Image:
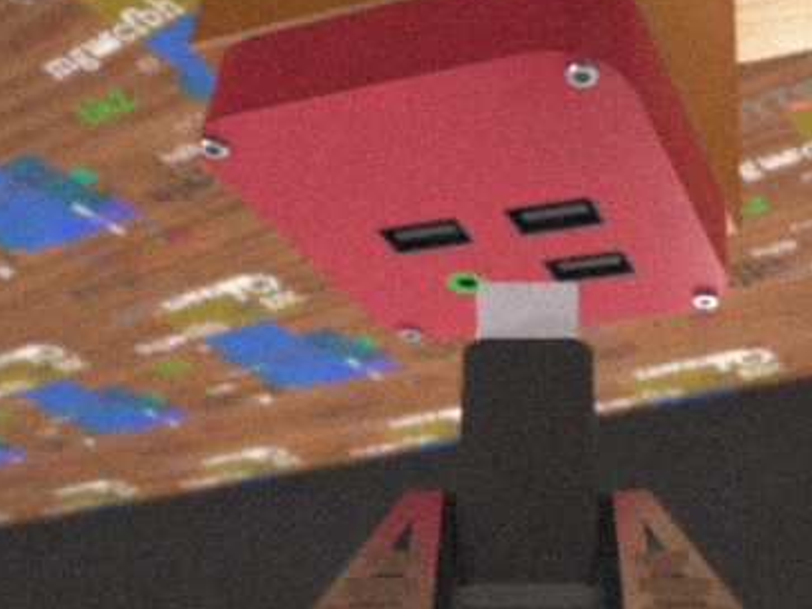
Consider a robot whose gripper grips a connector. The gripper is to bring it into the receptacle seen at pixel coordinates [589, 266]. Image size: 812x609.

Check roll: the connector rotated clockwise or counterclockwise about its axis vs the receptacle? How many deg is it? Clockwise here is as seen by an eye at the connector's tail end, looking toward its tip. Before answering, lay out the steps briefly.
Across its tip, its midline runs from [479, 294] to [576, 294]
Matched to the receptacle, that would run from [483, 303] to [573, 285]
So it's rolled about 22° clockwise
So: 22 deg clockwise

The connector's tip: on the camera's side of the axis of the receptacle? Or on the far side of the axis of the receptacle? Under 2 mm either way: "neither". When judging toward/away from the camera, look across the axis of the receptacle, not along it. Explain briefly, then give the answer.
Tip at [527, 294], receptacle at [589, 266]
Gap along the axis ≈ 20.8 mm
Pushed straight in, it lands at [538, 178]
Its miss has a component of 84.3 px towards the camera
Scale that way ≈ 3.11 px/mm
Offset = 84.3 / 3.11 = 27.1 mm
So: camera's side

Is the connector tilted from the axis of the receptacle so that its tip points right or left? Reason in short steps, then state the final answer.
Tip at [527, 294]
30 mm back along its center line: [527, 490]
If it were straight, that would be at [510, 492]
The difference has a component of 17.4 px right
At about 7.5 px/mm, that's 17.4 / 7.5 = 2.3 mm
Its tail end leans asin(2.3 / 30) = 4° that way, so its tip points left
So: left

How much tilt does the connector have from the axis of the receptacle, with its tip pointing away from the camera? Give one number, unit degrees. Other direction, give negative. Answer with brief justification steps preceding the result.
Tip at [527, 294]
30 mm back along its center line: [527, 490]
If it were straight, that would be at [510, 492]
The difference has a component of 2.5 px towards the camera
At about 2.38 px/mm, that's 2.5 / 2.38 = 1.1 mm
Its tail end leans asin(1.1 / 30) = 2° that way, so its tip points away from the camera
So: 2
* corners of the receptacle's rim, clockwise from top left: [543, 261], [621, 250], [635, 272], [558, 282]
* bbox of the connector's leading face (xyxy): [478, 281, 577, 307]
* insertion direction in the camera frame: [0.08, -0.85, 0.53]
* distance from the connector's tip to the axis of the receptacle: 28.7 mm
